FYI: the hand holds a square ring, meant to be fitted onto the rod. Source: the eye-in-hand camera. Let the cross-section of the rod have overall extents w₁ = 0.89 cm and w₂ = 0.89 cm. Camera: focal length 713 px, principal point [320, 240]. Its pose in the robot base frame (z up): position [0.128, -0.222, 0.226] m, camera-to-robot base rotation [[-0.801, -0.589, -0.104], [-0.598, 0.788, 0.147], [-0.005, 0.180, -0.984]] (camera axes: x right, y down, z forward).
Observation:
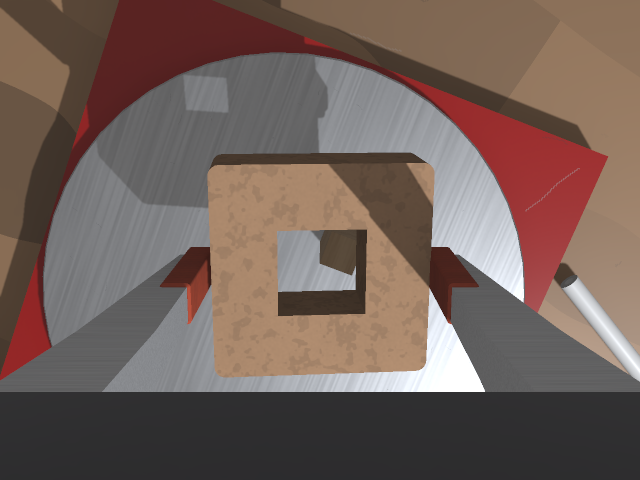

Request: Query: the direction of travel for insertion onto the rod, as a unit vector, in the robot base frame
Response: [0.00, 0.00, -1.00]
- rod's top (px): [341, 253]
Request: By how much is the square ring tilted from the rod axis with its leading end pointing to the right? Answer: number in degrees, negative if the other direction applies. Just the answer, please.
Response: -5
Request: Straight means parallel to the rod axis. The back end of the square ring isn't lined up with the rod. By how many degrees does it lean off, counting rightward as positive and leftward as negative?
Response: +5°
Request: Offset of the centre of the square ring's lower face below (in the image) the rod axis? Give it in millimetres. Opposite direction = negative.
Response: -2
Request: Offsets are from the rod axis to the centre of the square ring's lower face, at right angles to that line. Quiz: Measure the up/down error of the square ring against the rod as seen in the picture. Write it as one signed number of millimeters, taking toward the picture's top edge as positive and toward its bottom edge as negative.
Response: +2 mm
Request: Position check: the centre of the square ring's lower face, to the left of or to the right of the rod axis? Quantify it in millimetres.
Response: left, 7 mm
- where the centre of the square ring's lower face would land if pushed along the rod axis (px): [316, 246]
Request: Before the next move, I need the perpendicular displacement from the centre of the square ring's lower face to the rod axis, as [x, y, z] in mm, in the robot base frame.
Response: [-6.4, -2.4, 0.0]
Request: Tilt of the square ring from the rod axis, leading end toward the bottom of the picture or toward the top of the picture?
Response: up
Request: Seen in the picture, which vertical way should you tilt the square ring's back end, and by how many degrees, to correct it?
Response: Up, 5°
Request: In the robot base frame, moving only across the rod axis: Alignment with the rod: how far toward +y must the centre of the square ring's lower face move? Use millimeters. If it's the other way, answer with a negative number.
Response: -2
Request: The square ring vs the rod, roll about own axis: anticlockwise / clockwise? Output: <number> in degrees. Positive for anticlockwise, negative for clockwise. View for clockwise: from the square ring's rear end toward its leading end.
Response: 21
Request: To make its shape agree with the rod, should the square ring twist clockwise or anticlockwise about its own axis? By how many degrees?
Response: clockwise, 21 deg
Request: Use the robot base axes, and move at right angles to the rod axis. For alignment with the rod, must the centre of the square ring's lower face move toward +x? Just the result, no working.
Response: no
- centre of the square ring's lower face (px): [316, 252]
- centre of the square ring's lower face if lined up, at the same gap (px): [342, 260]
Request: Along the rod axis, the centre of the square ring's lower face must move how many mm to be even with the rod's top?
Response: Unclear when looking along the axis: probably 0 to 16 mm. A side view would help.
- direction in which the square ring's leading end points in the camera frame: [-0.09, -0.26, 0.96]
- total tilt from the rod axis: 7 deg
